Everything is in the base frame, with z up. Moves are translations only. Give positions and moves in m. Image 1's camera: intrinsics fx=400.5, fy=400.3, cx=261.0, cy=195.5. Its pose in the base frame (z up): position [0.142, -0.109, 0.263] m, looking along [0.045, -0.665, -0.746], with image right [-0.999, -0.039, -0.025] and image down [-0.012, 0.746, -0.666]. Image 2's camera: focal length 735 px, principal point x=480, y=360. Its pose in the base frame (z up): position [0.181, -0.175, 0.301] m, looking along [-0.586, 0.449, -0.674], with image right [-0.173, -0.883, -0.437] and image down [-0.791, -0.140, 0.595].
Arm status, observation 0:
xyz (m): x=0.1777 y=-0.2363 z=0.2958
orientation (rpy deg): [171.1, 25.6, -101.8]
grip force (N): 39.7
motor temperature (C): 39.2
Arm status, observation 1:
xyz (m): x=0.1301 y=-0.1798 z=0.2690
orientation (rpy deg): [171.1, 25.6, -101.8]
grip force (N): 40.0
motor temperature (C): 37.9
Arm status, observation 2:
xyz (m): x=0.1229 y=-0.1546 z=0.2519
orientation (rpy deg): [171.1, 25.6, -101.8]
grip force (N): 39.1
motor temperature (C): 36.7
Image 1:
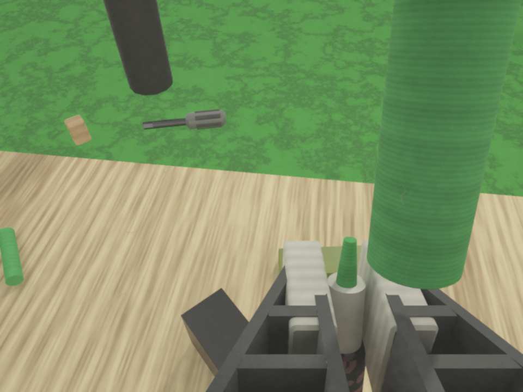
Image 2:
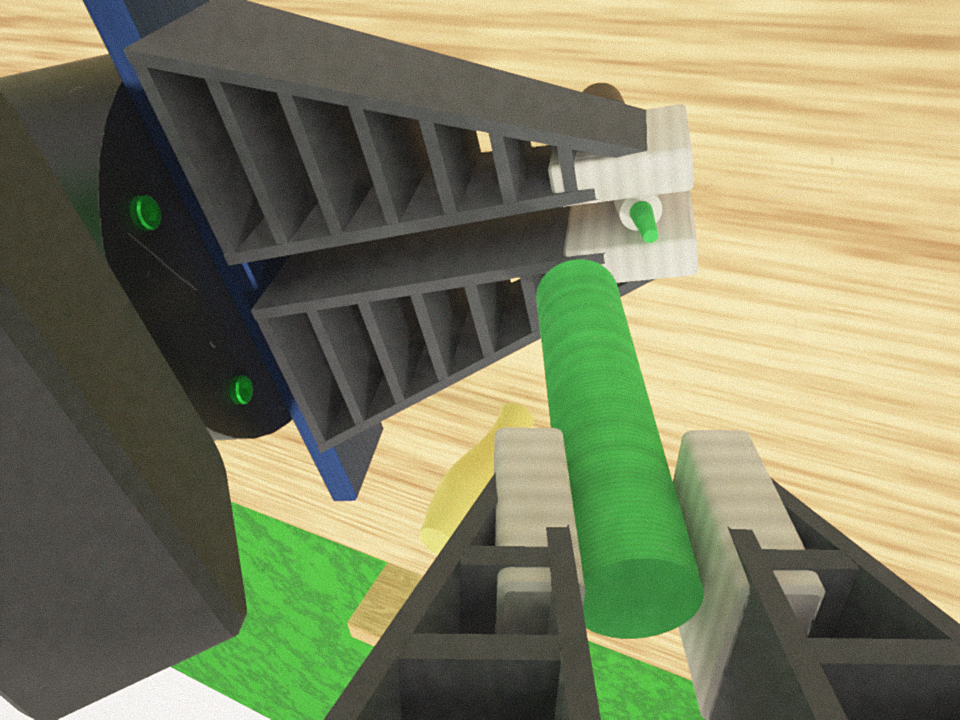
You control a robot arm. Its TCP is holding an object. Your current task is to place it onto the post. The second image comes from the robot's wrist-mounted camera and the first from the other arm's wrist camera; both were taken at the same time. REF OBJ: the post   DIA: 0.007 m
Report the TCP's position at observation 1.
x=0.1301 y=-0.1798 z=0.2690
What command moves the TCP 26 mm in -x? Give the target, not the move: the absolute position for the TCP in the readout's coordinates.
x=0.0969 y=-0.1546 z=0.2519
